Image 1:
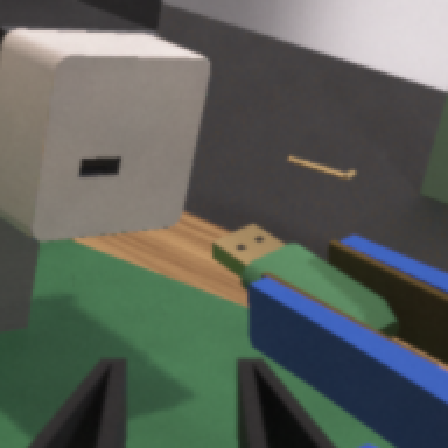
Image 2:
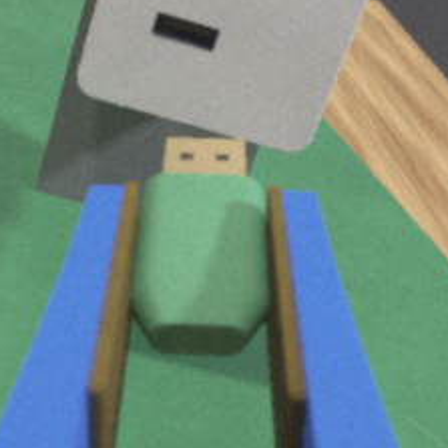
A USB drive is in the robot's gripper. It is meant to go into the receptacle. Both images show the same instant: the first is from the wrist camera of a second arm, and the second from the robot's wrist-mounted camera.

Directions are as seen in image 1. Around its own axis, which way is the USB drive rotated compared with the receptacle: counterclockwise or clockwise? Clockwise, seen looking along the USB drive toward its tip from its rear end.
Counterclockwise
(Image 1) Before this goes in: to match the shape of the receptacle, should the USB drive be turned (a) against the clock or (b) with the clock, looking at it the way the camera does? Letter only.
b
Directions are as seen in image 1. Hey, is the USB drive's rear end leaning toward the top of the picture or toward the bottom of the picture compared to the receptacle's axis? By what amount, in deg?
4° down
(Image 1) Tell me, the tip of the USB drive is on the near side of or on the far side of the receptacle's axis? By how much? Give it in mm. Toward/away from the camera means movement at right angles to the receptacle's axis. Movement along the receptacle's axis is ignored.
5.2 mm to the far side
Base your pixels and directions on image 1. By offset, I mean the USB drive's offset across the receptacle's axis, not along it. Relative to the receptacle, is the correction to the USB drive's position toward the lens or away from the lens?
Toward the lens
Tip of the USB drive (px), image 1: [232, 240]
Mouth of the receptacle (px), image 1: [100, 167]
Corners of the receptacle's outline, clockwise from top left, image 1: [81, 158], [121, 156], [118, 175], [78, 178]
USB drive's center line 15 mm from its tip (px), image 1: [279, 271]
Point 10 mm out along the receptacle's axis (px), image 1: [125, 181]
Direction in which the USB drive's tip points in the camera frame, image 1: [-0.63, -0.46, 0.63]
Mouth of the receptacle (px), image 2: [185, 32]
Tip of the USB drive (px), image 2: [205, 150]
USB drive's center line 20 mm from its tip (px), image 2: [202, 225]
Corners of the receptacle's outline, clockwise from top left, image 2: [157, 11], [220, 29], [212, 52], [150, 34]
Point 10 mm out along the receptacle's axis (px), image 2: [184, 51]
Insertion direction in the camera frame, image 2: [0.03, -0.47, 0.88]
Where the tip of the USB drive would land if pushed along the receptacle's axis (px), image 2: [205, 49]
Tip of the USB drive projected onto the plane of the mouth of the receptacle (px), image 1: [113, 175]
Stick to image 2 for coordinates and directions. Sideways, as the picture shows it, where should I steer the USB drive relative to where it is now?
Further left
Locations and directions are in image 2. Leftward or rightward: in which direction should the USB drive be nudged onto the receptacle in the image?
Leftward
